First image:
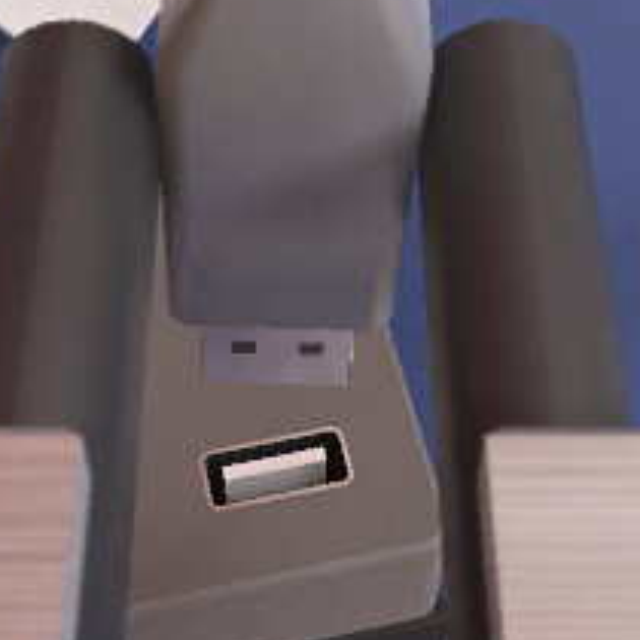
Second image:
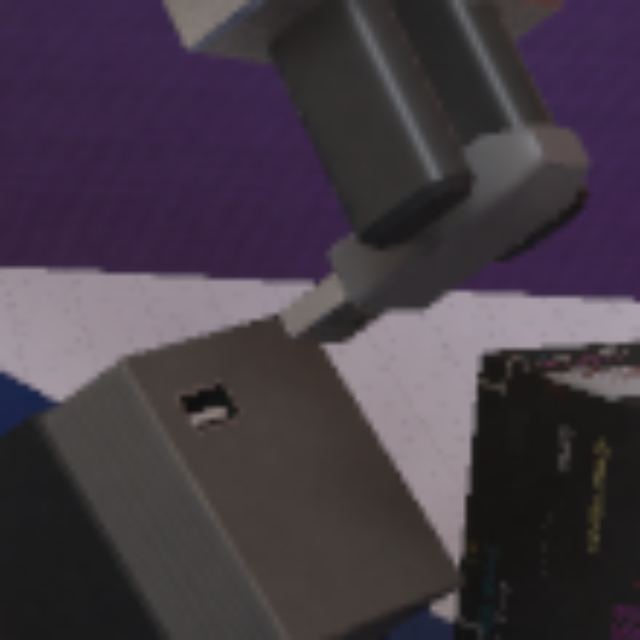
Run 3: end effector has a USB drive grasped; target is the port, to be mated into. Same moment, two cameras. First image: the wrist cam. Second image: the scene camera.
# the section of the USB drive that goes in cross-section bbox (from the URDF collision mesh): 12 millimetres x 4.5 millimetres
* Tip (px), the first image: (275, 361)
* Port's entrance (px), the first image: (276, 468)
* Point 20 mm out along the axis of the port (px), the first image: (272, 352)
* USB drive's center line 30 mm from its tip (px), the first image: (289, 125)
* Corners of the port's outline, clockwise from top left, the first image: (203, 456), (337, 429), (350, 479), (213, 508)
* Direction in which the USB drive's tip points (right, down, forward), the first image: [-0.05, 0.65, 0.76]
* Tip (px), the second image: (311, 328)
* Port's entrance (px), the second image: (209, 406)
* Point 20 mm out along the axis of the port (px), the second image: (315, 332)
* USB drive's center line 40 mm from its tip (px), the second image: (527, 169)
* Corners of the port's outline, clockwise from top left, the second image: (176, 397), (222, 383), (242, 415), (196, 430)
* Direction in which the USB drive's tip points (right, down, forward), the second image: [-0.60, 0.51, 0.62]
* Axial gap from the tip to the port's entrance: 0.0198 m
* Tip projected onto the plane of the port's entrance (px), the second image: (206, 402)
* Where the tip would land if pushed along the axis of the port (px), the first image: (278, 475)
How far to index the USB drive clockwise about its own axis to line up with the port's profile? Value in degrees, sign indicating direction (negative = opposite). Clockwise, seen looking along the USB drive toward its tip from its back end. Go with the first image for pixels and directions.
-13
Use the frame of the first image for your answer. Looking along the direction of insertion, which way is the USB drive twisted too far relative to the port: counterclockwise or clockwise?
clockwise
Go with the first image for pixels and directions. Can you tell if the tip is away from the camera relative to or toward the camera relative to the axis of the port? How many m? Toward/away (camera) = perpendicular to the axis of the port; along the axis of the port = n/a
Toward, 0.0007 m
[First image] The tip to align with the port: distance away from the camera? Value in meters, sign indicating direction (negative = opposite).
0.0007
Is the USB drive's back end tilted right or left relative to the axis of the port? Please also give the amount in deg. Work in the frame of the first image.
Right, 3°
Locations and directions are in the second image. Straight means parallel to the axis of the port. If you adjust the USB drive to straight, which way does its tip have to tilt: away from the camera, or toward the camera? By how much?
Toward the camera, 2 degrees
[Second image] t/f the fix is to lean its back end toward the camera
false
